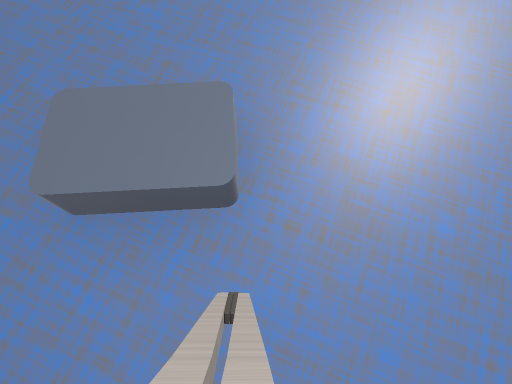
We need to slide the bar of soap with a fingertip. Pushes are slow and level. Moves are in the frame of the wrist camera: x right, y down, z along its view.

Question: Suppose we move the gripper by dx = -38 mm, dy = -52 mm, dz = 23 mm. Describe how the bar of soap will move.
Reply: It slides along with almost no turn.

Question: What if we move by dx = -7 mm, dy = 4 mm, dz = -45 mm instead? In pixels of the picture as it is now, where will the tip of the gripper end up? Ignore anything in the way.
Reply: [187, 383]

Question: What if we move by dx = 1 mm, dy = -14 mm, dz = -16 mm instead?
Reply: [232, 270]

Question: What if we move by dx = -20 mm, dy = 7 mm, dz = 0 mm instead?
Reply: [179, 316]
